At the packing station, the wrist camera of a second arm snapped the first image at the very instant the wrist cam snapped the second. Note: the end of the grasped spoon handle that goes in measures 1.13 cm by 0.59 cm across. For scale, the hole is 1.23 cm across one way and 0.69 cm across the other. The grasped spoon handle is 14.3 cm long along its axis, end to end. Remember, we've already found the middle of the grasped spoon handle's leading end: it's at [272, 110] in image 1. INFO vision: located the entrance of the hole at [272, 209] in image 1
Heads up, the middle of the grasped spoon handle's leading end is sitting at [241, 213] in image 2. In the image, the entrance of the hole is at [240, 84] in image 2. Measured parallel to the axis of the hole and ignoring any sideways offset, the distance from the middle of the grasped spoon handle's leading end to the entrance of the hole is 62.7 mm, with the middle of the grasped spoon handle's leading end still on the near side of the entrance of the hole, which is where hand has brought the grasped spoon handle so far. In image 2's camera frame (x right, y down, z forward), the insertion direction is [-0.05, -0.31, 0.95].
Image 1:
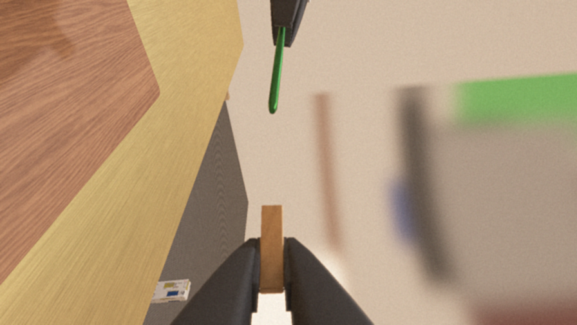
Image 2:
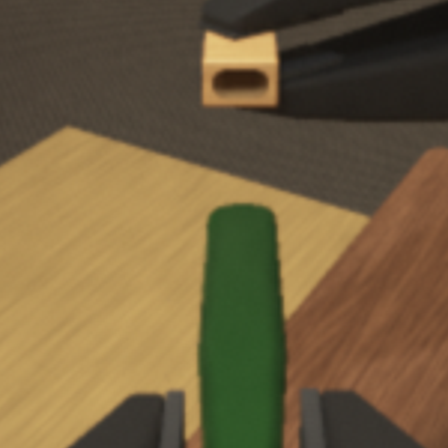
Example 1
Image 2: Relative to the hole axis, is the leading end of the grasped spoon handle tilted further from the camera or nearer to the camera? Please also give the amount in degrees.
5 deg further

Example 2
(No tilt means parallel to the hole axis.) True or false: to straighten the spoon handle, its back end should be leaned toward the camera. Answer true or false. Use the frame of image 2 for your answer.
false

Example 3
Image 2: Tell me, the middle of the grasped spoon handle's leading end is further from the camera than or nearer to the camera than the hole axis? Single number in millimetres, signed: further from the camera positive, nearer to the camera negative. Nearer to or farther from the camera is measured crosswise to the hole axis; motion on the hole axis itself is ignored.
0

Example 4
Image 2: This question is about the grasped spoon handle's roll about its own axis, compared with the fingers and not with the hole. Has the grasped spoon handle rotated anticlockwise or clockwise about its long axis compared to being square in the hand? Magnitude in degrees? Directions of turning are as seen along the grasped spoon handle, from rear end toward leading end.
0 deg

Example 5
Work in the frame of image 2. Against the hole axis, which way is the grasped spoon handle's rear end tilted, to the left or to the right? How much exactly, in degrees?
0 deg
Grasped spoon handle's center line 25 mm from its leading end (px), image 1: [275, 81]
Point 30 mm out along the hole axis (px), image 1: [272, 157]
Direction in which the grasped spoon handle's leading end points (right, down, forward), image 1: [-0.06, 0.88, -0.48]
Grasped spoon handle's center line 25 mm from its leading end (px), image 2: [242, 274]
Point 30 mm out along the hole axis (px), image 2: [240, 137]
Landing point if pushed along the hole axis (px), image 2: [241, 85]
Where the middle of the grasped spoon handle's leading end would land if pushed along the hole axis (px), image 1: [271, 209]
